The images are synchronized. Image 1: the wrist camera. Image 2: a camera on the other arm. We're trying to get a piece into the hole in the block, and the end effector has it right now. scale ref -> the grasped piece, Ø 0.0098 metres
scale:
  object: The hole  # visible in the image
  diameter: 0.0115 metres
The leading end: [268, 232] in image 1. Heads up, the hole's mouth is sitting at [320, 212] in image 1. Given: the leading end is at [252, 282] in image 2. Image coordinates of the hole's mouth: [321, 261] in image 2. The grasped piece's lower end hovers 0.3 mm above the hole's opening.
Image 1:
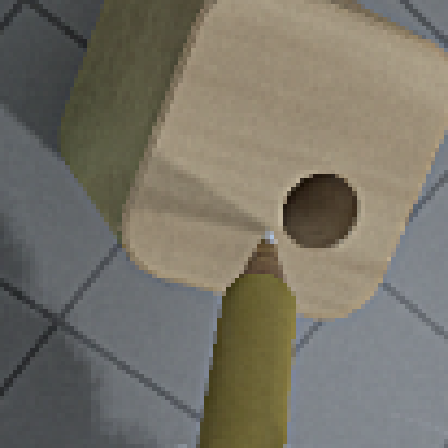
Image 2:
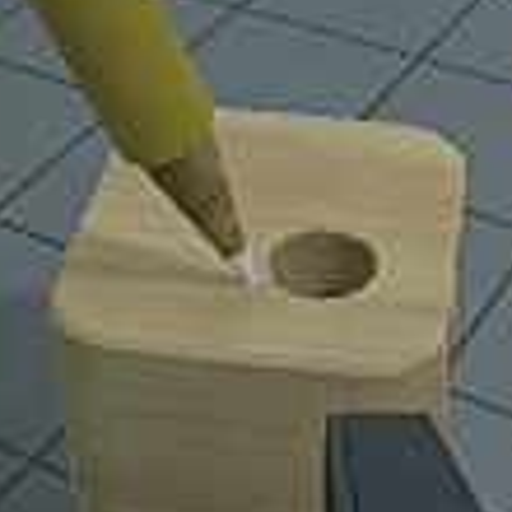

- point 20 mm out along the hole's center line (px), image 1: [371, 259]
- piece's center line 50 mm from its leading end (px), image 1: [245, 415]
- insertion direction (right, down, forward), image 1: [-0.36, -0.49, 0.79]
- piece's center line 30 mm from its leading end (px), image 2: [136, 76]
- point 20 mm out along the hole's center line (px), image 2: [324, 101]
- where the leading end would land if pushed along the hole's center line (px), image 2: [252, 284]
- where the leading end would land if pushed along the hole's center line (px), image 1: [268, 231]

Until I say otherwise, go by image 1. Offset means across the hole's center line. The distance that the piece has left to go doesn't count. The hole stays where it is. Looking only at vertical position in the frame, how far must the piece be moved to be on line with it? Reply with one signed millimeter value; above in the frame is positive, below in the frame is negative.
+1.9 mm

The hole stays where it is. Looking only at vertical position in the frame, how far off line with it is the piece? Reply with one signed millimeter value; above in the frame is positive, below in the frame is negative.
-1.9 mm

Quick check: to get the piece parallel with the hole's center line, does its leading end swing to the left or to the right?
left

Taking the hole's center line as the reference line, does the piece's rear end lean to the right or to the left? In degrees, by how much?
left, 21.1 deg

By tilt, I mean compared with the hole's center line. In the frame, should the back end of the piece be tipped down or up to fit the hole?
up

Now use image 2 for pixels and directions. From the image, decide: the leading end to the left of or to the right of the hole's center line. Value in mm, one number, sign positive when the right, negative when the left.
-7.3

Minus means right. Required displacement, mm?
-7.3 mm

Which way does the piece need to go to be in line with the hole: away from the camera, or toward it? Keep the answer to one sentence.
It needs to go away from the camera.

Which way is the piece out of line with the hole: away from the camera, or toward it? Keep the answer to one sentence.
It is out of line toward the camera.
